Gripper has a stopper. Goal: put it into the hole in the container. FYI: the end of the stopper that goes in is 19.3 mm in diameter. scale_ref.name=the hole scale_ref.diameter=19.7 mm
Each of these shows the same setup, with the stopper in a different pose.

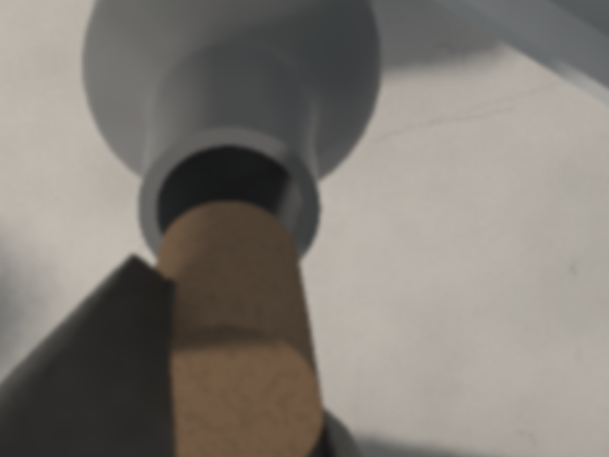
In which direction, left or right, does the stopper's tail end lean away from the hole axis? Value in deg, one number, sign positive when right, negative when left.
0.0
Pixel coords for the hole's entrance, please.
(229, 211)
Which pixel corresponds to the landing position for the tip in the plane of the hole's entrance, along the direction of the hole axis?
(229, 211)

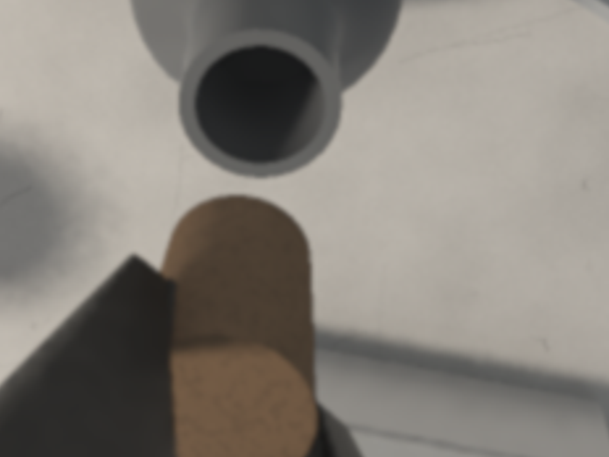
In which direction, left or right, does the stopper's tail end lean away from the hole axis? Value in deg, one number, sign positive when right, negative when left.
-2.1
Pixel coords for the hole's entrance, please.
(259, 105)
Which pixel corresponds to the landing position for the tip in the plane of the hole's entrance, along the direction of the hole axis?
(248, 115)

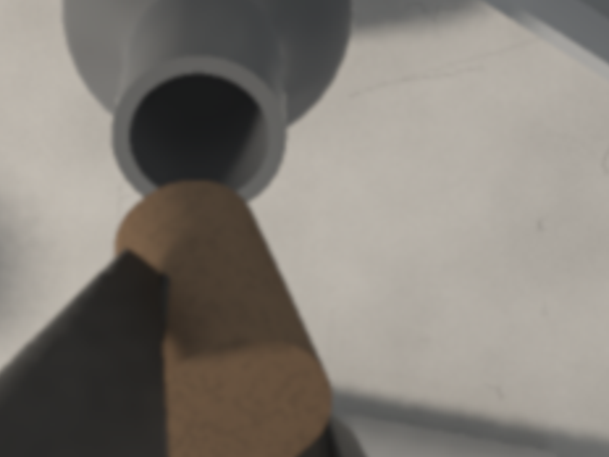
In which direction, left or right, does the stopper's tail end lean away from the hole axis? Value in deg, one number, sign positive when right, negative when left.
13.4
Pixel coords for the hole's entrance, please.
(198, 137)
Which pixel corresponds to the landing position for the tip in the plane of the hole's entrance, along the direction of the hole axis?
(193, 149)

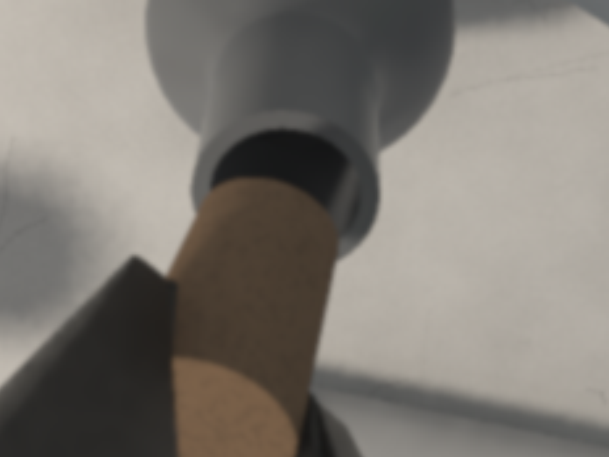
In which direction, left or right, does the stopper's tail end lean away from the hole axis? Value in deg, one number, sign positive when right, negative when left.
-9.7
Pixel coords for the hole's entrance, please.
(285, 194)
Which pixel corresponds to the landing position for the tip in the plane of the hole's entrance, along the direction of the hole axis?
(272, 186)

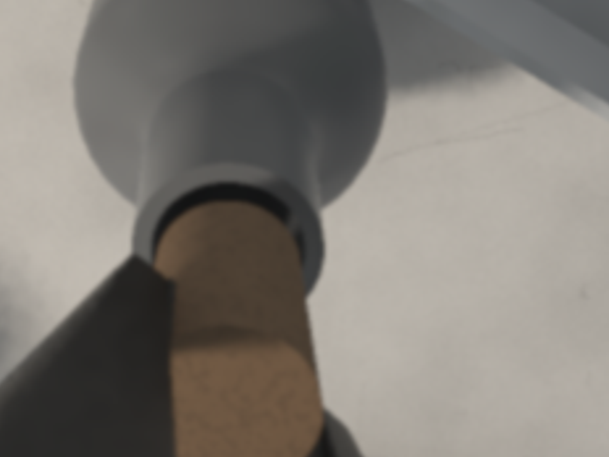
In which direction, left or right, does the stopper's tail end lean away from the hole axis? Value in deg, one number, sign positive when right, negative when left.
-0.1
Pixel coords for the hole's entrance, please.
(228, 251)
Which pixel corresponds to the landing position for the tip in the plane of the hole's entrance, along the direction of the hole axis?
(228, 251)

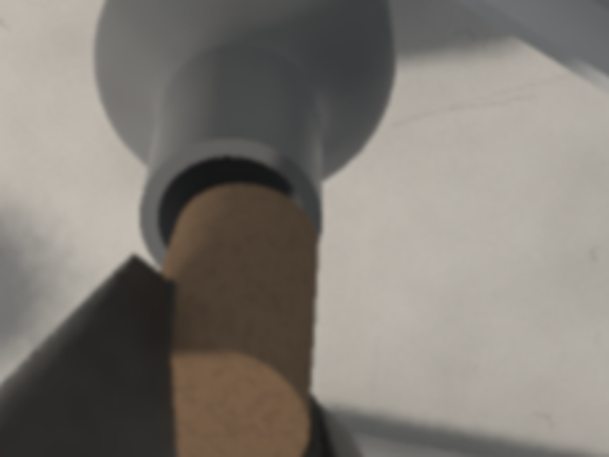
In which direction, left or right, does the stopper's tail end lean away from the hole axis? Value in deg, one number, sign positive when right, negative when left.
-5.0
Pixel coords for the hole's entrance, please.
(230, 220)
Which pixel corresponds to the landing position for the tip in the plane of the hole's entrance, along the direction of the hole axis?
(250, 190)

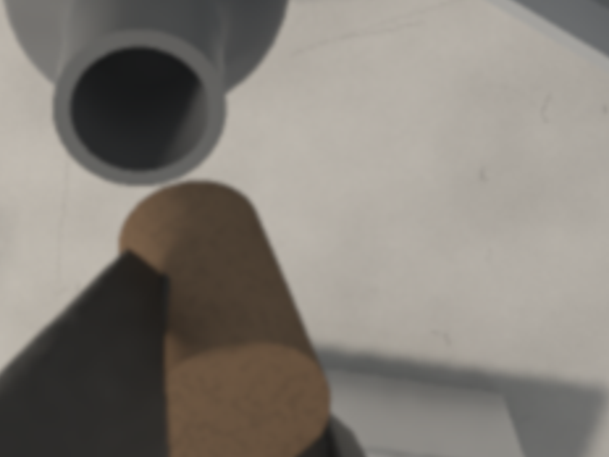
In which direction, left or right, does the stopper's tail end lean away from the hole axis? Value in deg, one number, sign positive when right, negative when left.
9.1
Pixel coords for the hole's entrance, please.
(139, 110)
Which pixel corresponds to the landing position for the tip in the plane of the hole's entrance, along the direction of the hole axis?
(188, 131)
